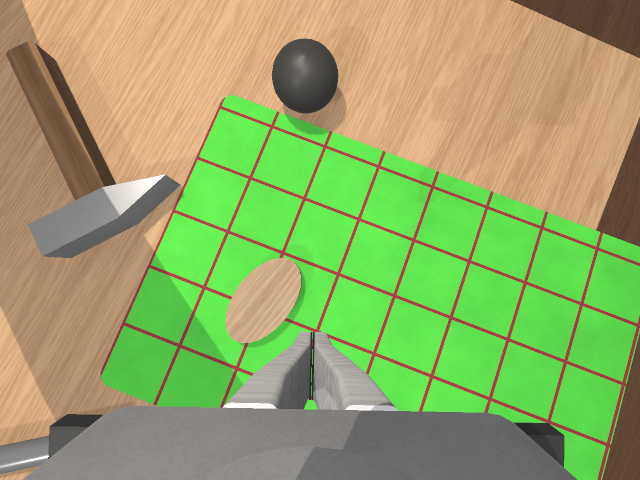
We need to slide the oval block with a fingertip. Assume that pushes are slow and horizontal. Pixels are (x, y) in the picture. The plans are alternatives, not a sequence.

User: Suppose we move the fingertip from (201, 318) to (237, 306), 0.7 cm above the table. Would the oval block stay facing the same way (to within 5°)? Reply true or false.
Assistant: true

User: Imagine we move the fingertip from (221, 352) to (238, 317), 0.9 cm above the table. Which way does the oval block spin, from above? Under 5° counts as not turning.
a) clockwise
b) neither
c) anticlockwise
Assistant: a

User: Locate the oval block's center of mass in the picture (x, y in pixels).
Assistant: (264, 299)

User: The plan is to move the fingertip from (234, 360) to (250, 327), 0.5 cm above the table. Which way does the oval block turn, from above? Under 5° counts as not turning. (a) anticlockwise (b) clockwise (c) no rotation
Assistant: c

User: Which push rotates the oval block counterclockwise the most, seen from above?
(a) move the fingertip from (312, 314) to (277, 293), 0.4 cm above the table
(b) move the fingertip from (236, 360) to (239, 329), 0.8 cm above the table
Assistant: (a)
